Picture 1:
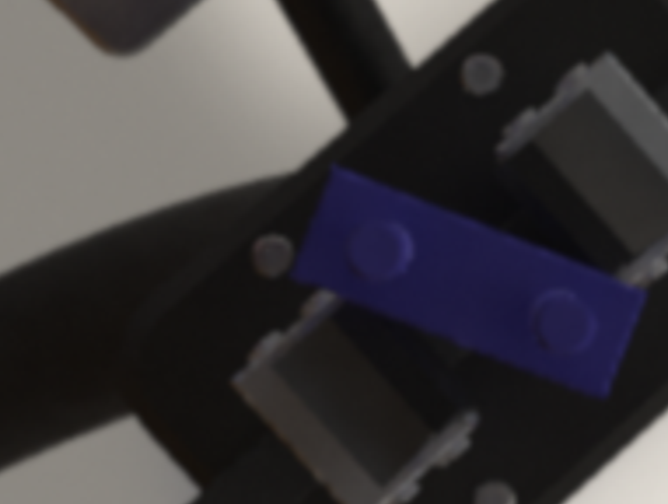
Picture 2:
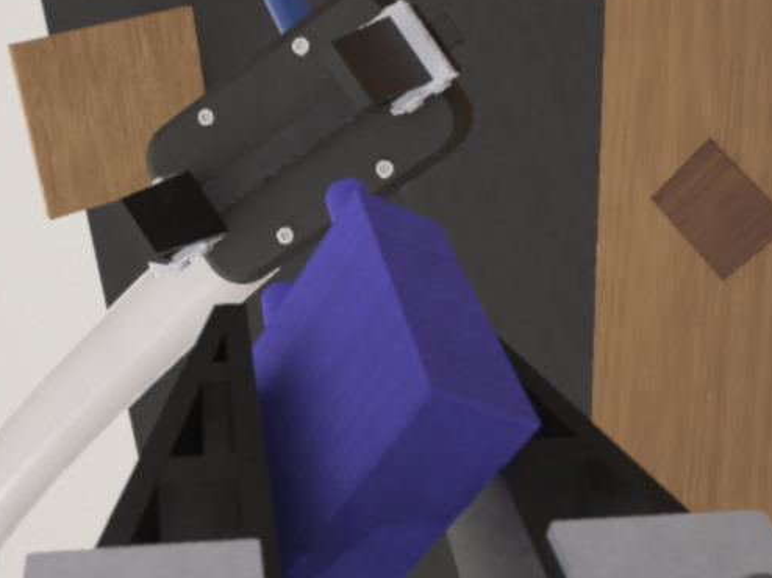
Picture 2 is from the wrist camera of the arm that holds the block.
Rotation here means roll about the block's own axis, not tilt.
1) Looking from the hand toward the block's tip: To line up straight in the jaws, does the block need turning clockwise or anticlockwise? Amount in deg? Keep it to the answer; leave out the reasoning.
27° anticlockwise
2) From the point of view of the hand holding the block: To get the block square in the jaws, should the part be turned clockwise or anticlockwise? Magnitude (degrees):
27° anticlockwise
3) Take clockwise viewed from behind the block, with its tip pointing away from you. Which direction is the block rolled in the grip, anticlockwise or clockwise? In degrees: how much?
27° clockwise
